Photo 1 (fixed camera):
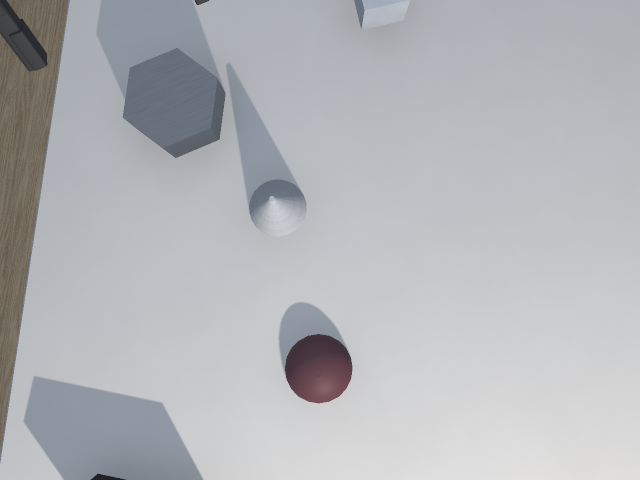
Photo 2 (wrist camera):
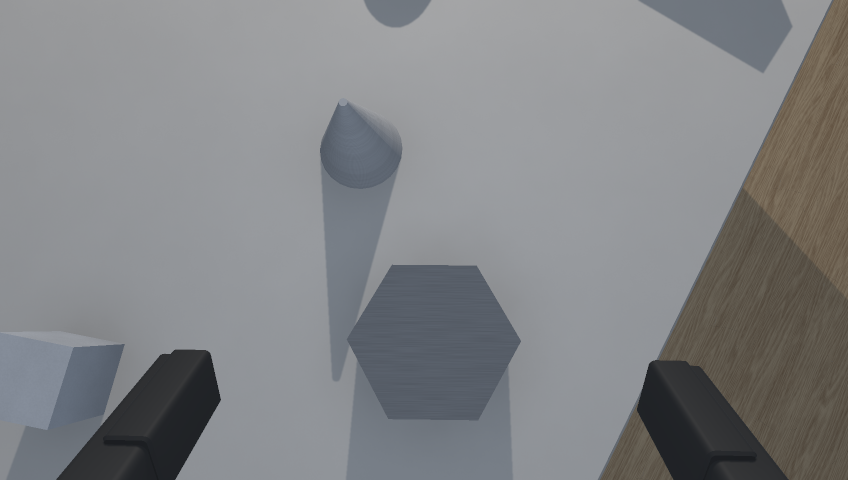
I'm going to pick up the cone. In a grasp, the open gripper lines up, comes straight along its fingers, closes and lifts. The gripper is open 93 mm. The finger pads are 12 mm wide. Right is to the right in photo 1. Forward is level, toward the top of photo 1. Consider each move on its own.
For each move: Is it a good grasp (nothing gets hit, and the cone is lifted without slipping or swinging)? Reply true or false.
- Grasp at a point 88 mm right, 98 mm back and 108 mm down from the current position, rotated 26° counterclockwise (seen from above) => false
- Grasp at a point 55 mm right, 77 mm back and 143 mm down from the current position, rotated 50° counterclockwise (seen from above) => false
